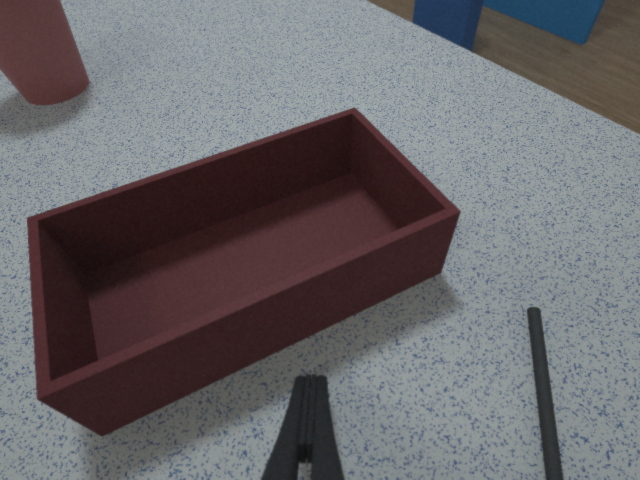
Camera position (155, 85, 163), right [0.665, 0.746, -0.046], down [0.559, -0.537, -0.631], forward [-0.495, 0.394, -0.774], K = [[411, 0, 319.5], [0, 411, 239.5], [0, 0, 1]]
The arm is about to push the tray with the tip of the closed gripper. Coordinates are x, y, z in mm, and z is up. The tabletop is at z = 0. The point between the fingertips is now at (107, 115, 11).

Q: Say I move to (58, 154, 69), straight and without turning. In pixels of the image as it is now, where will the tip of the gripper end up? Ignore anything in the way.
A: (295, 151)

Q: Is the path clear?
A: No
